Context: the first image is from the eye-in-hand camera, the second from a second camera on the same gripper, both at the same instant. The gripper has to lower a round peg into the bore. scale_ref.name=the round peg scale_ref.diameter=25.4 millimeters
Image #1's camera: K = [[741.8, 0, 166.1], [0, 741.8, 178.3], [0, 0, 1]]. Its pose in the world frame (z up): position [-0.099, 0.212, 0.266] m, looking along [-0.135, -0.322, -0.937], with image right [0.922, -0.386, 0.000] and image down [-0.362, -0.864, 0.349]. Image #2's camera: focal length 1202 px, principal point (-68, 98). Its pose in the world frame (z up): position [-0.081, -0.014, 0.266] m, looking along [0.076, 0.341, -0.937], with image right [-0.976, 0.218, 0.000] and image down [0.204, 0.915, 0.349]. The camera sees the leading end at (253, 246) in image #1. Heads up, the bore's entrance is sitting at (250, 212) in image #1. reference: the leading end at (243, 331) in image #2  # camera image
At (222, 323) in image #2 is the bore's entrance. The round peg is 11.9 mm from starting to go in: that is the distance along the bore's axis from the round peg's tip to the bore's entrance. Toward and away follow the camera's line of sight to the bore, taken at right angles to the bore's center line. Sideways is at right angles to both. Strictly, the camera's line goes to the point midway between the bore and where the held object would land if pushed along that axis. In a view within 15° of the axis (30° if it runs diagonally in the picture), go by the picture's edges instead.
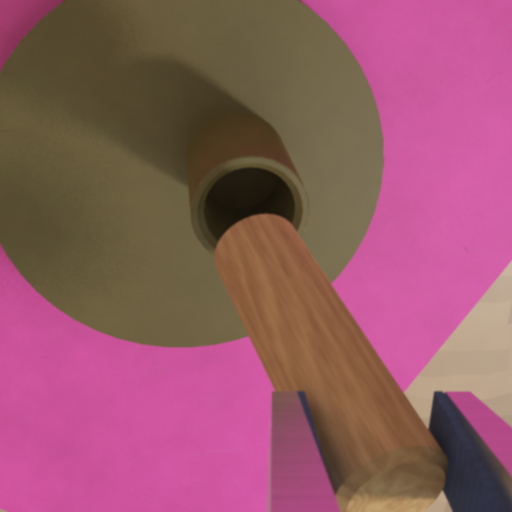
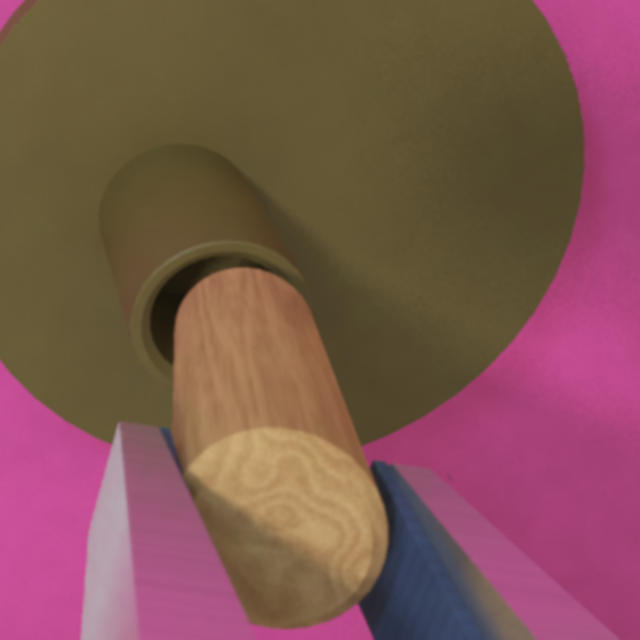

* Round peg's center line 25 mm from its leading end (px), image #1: (285, 302)
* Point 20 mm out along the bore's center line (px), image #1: (257, 240)
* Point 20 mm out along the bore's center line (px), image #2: (246, 381)
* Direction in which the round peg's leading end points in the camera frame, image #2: [0.20, -0.10, 0.97]
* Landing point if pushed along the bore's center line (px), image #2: (229, 299)
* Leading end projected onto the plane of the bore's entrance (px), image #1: (249, 229)
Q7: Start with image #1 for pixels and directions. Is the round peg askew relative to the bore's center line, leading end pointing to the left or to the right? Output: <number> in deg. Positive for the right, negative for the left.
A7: -10.3
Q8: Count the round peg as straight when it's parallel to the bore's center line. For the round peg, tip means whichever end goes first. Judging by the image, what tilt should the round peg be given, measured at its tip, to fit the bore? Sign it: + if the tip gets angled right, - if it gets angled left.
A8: 10.3°
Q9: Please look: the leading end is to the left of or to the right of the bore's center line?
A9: Left
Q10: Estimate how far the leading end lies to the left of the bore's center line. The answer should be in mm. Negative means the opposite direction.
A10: +1
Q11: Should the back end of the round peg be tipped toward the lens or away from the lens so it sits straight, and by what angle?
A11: Toward the lens, 15.4°
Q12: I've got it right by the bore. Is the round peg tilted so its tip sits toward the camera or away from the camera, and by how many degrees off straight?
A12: Tip toward the camera, 15.4°
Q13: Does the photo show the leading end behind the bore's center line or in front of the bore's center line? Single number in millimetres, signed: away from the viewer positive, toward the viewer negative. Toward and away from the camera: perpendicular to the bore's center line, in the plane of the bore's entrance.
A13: +5
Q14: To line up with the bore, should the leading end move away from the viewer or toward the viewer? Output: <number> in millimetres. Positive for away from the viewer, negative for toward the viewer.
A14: -5
